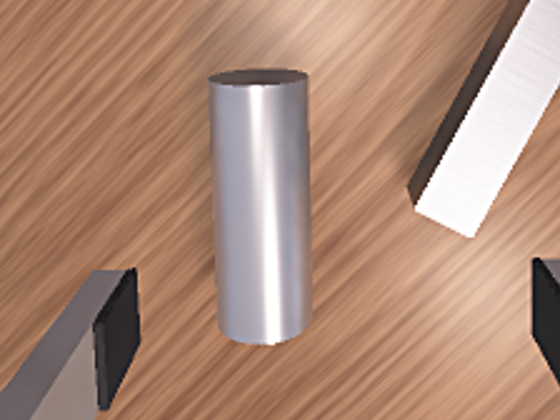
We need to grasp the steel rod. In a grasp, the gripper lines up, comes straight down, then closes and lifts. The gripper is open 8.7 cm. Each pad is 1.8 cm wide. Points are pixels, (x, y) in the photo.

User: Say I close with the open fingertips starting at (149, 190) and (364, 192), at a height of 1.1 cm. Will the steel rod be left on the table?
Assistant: No
